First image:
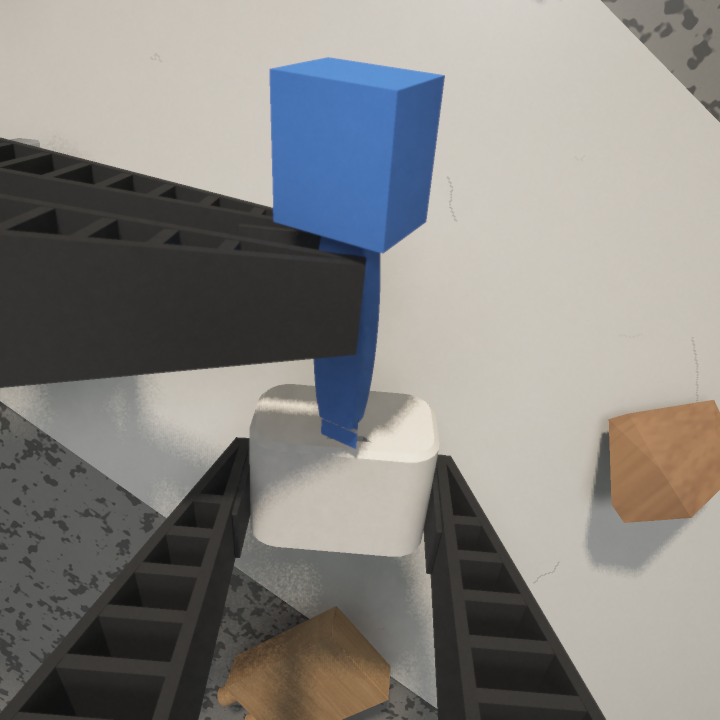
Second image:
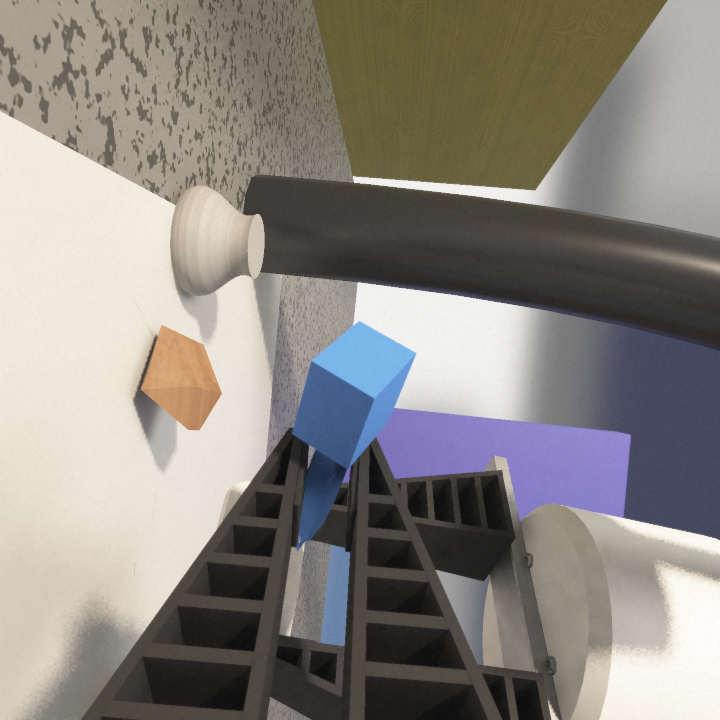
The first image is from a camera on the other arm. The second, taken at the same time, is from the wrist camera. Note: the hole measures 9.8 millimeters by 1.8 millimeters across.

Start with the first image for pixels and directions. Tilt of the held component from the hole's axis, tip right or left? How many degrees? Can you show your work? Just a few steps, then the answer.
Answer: Tip at x=340, y=439
50 mm back along its center line: x=352, y=198
If it were straight, that would be at x=360, y=191
The difference has a component of 7.2 px left
At about 6.37 px/mm, that's 7.2 / 6.37 = 1.1 mm
Its tail end leans asin(1.1 / 50) = 1° that way, so its tip points right
Answer: right, 1°
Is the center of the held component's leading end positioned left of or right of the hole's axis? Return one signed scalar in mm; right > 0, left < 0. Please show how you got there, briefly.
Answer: Tip at x=340, y=439, hole at x=349, y=437
Gap along the axis ≈ 2.5 mm
Pushed straight in, it lands at x=339, y=449
Its miss has a component of 8.8 px left
Scale that way ≈ 4.82 px/mm
Offset = 8.8 / 4.82 = 1.8 mm
Answer: -1.8
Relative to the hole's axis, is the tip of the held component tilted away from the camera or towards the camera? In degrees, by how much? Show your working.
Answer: Tip at x=340, y=439
50 mm back along its center line: x=352, y=198
If it were straight, that would be at x=360, y=191
The difference has a component of 7.1 px towards the camera
At about 1.66 px/mm, that's 7.1 / 1.66 = 4.3 mm
Its tail end leans asin(4.3 / 50) = 5° that way, so its tip points away from the camera
Answer: away, 5°
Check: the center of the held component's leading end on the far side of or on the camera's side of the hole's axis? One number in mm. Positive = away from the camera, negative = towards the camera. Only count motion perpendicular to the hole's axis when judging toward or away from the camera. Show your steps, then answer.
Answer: The first image: tip at x=340, y=439, hole at x=349, y=437
The second image: tip at x=303, y=540, hole at x=287, y=538
Let g be the gap along the axis, d the offset away from the first image's camera, and s the offset to the right in the first image
s ≈ -1.8 mm
In the first image it looks -0.6 mm out along the axis: 0.79 g + 0.61 d + 0.01 s = -0.6
In the second image it looks 4.3 mm across the axis (right is positive): -1.0 d = 4.3
Solving: g = 2.6 mm, d = -4.3 mm
Answer: -4.3
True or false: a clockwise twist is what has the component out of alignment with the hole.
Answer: True
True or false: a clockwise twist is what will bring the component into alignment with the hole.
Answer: False
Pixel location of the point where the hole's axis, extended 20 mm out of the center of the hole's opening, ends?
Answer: x=356, y=355
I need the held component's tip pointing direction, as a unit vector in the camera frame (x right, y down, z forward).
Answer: [-0.05, 0.82, 0.58]
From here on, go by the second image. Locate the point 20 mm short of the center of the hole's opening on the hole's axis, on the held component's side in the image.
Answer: x=295, y=492
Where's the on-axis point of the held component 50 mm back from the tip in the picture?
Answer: x=345, y=416
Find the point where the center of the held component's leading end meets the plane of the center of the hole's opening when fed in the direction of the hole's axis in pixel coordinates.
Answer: x=302, y=545
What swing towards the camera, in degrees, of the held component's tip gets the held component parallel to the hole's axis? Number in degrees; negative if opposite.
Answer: 1
